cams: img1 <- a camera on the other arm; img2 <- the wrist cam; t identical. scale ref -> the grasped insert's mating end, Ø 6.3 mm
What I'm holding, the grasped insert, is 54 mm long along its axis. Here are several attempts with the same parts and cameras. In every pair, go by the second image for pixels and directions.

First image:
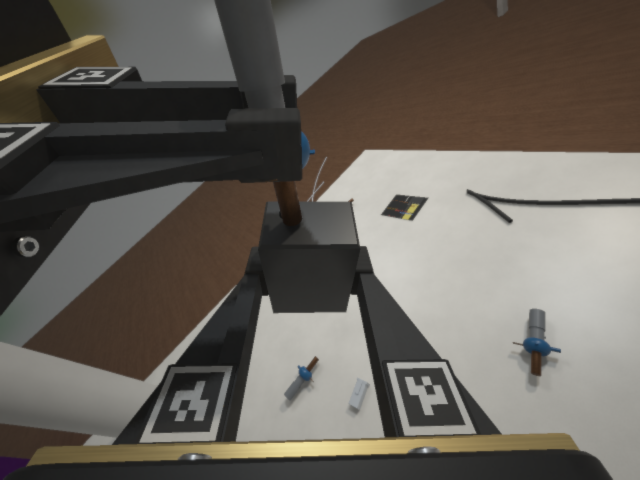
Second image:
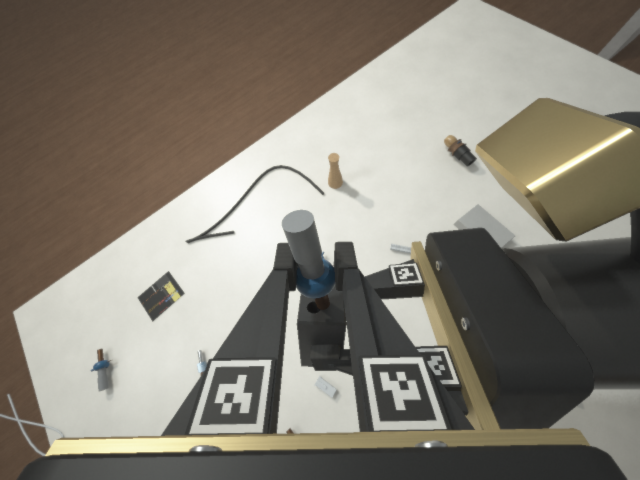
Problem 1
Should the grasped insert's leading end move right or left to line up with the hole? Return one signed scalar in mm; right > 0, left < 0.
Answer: -4

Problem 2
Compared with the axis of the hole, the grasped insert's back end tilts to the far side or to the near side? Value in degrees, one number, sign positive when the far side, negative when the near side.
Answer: -7.7

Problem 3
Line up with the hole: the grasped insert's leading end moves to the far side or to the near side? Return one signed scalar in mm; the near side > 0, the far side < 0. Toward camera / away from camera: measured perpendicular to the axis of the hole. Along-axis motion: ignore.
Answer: 1

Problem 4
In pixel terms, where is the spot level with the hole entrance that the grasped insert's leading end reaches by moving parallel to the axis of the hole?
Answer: (323, 305)

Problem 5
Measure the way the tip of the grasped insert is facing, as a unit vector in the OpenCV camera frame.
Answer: [0.18, 0.67, 0.72]

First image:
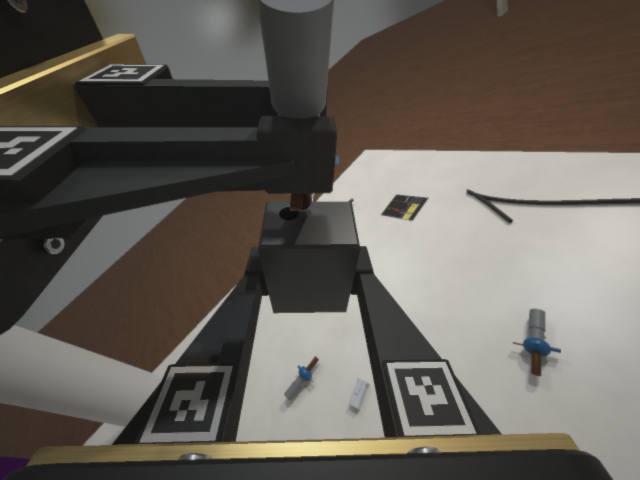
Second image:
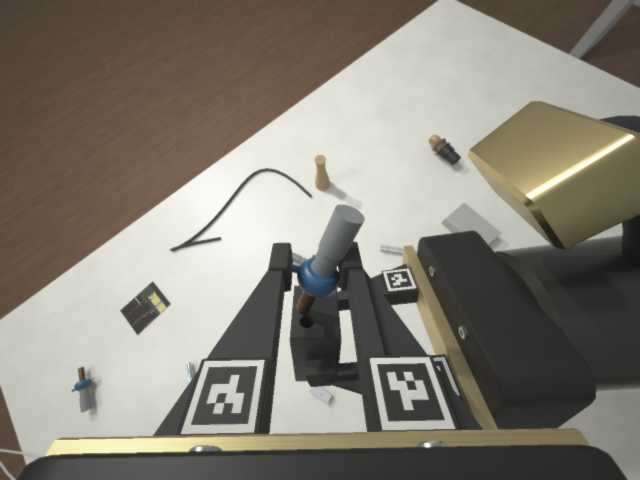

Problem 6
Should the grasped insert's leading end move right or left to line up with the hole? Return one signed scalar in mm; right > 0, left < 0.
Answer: 2

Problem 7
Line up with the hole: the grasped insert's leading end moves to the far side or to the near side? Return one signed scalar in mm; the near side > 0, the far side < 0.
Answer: 4

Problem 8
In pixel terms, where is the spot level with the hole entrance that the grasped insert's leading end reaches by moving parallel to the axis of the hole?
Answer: (302, 313)

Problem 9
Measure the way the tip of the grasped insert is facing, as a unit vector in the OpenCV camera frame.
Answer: [-0.32, 0.74, 0.59]

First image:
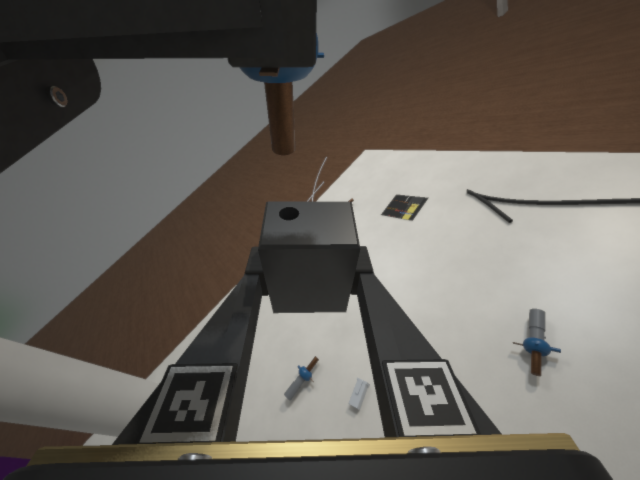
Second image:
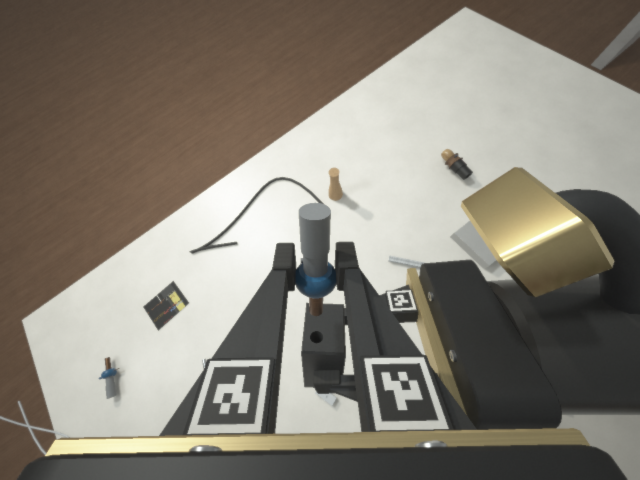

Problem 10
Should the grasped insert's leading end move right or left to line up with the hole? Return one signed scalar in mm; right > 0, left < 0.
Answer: 0

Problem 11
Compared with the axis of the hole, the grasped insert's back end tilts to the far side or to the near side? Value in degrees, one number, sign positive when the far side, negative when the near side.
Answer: 0.2

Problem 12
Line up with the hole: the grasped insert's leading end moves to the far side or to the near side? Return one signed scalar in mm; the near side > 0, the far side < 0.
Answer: 0

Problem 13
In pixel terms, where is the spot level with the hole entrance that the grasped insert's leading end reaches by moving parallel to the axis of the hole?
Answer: (316, 336)

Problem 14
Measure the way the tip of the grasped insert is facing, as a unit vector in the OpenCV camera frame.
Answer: [0.01, 0.77, 0.63]
